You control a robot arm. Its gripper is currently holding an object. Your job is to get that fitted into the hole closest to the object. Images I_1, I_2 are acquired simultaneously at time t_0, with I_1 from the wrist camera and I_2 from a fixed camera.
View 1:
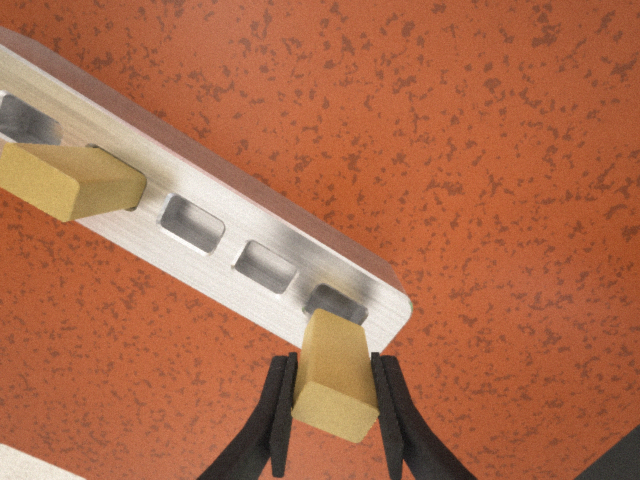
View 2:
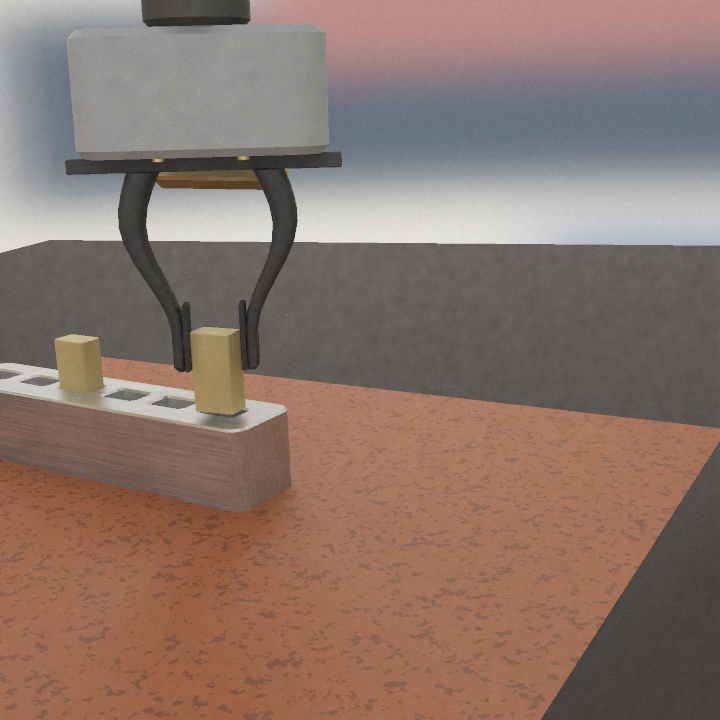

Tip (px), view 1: (334, 330)
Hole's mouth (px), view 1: (335, 311)
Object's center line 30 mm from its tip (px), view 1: (334, 396)
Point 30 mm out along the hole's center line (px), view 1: (335, 368)
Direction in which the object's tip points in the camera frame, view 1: [0.05, -0.28, 0.96]
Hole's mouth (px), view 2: (223, 410)
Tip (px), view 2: (220, 409)
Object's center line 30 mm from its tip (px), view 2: (215, 342)
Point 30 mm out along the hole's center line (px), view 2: (218, 344)
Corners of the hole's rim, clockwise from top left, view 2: (196, 411), (215, 403), (250, 409), (232, 417)
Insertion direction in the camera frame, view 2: [0.04, 0.97, 0.25]
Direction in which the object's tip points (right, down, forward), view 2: [0.04, 0.97, 0.25]
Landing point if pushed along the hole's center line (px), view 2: (221, 414)
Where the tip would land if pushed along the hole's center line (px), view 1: (334, 326)

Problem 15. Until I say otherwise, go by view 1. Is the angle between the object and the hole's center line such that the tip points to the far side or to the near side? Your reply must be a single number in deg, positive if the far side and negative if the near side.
0

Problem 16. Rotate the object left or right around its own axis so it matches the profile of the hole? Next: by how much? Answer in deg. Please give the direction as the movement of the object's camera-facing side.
Right, 8 deg

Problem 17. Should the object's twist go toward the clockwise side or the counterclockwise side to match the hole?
clockwise

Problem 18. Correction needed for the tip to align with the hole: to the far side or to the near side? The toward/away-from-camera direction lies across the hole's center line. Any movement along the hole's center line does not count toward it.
Near side

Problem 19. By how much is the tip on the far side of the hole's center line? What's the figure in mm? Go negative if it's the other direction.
7

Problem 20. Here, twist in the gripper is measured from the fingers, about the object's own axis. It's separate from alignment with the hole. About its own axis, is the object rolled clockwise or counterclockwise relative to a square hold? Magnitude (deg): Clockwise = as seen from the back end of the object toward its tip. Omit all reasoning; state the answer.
Clockwise, 26 deg
